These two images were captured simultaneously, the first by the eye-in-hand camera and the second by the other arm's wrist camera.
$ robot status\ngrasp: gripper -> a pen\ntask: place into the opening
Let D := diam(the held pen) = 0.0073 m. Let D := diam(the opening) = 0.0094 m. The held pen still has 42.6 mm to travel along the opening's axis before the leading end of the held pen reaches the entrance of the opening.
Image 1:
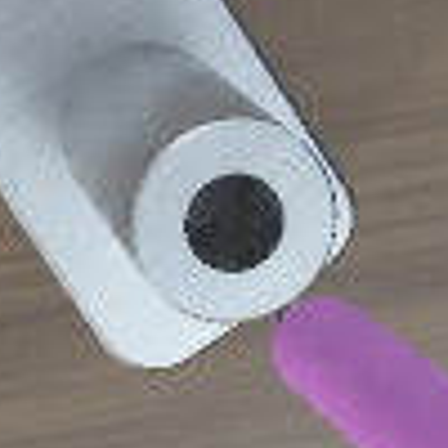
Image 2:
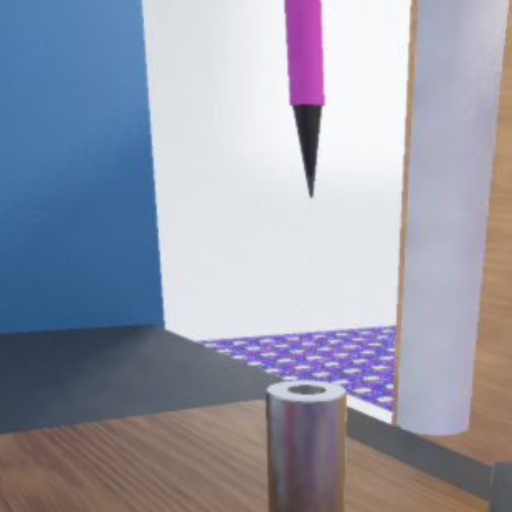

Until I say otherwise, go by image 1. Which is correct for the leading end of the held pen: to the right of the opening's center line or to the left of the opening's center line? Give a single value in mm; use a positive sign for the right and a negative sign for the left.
-3
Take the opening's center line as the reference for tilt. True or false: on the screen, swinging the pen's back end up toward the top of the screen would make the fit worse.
True
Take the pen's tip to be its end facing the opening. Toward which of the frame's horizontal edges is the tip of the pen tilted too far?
Toward the bottom edge
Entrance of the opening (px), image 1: (234, 223)
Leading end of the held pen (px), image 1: (279, 311)
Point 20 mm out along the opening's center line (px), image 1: (271, 262)
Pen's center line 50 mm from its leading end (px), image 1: (417, 423)
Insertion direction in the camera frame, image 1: [0.02, -0.32, 0.95]
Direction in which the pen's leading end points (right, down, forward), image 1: [0.02, -0.27, 0.96]
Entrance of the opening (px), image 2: (306, 389)
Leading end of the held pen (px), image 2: (311, 197)
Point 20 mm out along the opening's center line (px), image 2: (306, 304)
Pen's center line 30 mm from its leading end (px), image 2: (304, 34)
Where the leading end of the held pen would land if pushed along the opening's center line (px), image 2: (311, 393)
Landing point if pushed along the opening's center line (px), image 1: (199, 221)
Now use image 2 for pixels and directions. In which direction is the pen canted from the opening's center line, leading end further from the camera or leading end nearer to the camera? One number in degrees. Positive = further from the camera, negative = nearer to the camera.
1.2
